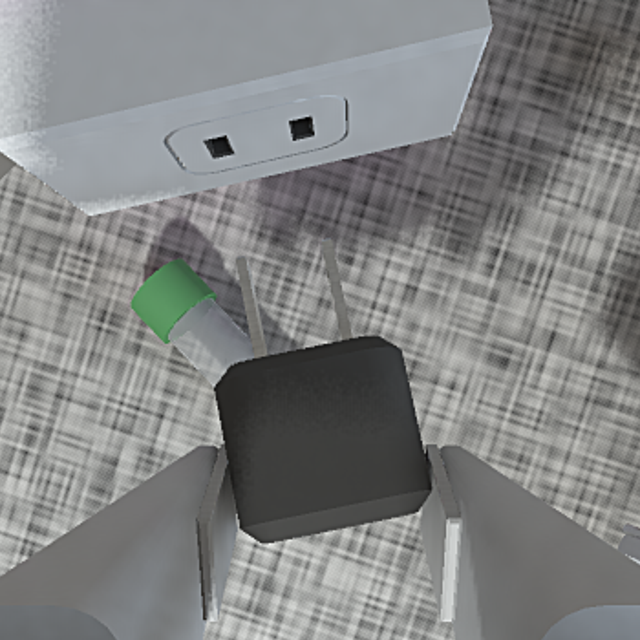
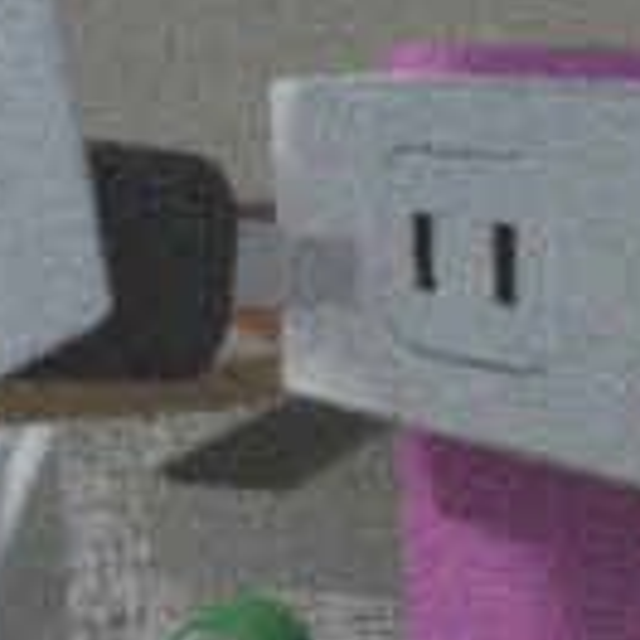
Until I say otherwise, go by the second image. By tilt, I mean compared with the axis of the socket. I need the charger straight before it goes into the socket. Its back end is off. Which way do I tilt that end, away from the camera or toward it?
Away from the camera.
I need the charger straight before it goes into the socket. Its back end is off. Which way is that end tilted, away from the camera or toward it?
Toward the camera.
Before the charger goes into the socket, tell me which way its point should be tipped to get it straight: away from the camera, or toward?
Toward
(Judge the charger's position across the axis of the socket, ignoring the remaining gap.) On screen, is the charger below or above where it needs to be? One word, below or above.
above
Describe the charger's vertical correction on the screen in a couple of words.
Move it down
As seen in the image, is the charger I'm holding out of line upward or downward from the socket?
upward
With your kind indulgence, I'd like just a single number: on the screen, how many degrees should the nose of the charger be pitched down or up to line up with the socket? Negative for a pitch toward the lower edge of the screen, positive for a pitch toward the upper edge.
+9°
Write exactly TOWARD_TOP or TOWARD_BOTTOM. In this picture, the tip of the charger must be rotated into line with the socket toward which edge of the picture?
TOWARD_TOP
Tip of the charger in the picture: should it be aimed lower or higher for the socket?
higher
